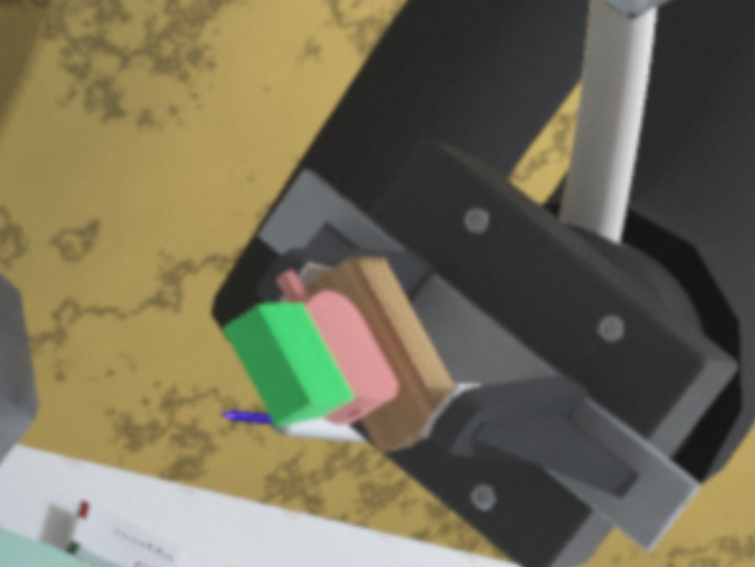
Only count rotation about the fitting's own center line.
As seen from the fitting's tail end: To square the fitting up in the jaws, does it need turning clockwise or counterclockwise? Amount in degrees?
clockwise, 23°
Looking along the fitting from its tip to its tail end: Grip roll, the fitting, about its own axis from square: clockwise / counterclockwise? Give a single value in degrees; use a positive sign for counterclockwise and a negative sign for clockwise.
-23
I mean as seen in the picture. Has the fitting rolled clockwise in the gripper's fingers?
yes
